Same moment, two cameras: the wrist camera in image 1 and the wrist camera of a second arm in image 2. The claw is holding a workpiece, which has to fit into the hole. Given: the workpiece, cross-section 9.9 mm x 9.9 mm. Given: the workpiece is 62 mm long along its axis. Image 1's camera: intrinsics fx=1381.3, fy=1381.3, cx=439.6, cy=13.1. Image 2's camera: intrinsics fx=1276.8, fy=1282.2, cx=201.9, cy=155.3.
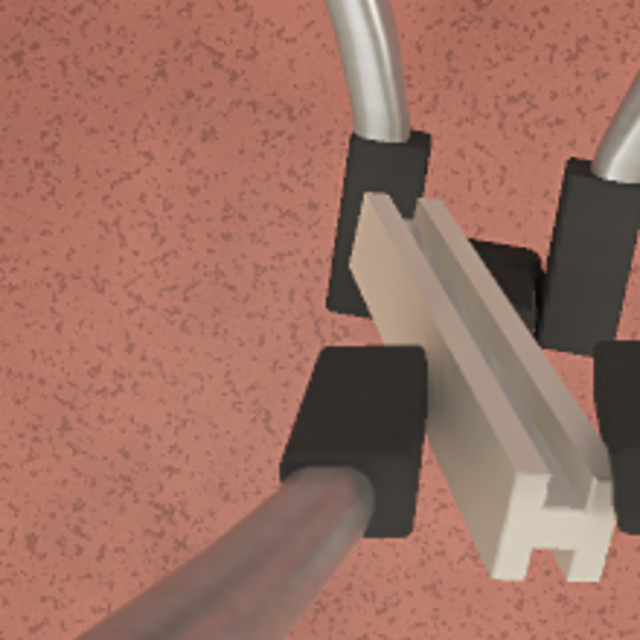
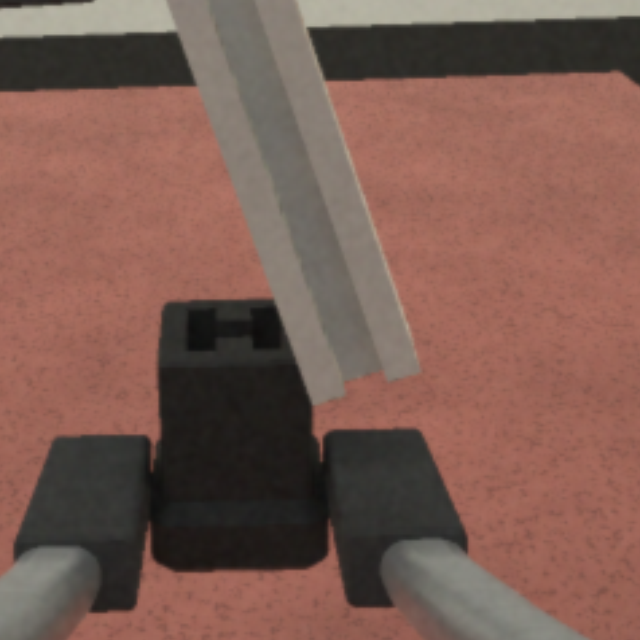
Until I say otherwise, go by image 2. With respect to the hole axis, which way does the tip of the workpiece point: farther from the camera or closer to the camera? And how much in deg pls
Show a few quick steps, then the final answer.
If it were straight, the workpiece would be seen about 63° from end-on
It's seen about 68° from end-on
Its back end leans 68 - 63 = 5° farther from the camera, so its tip points closer to the camera
=> 5 degrees closer
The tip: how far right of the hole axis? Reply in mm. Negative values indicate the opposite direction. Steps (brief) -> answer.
Tip at [364, 369], hole at [234, 328]
Gap along the axis ≈ 2.8 mm
Pushed straight in, it lands at [363, 396]
Its miss has a component of 128.6 px right
Scale that way ≈ 10.25 px/mm
Offset = 128.6 / 10.25 = 12.5 mm
=> 12.5
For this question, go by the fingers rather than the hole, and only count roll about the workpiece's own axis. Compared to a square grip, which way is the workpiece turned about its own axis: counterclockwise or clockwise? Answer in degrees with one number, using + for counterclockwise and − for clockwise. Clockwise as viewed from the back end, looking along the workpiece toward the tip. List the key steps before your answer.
Across its tip, its midline runs from [312, 385] to [416, 353]
Square in the fingers, that would run from [314, 390] to [413, 348]
So it's rolled about 15° clockwise
=> -15
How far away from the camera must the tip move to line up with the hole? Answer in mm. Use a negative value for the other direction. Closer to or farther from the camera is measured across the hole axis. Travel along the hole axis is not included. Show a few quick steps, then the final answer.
Image 2: tip at [364, 369], hole at [234, 328]
Image 1: tip at [394, 232], hole at [468, 356]
Let g be the gap along the axis, d the offset away from image 2's camera, and s the offset to the right in image 2
s ≈ 12.5 mm
In image 2 it looks -4.0 mm out along the axis: 0.9 g + 0.43 d - 0.02 s = -4.0
In image 1 it looks -14.5 mm out along the axis: 0.35 g + 0.92 d - 0.16 s = -14.5
Solving: g = 2.8 mm, d = -14.7 mm
=> 14.7
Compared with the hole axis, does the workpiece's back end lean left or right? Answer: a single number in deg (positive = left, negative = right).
18
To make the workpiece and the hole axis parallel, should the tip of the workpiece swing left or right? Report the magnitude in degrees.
18 degrees left
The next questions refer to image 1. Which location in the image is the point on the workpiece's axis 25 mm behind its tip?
[446, 325]
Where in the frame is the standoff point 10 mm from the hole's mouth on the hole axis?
[466, 386]
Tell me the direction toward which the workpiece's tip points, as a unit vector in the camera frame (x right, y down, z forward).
[-0.25, -0.25, 0.93]
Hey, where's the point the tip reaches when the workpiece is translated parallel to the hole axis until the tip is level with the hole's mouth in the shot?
[396, 226]
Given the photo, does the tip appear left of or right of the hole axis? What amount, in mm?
11.4 mm left
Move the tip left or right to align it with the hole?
right
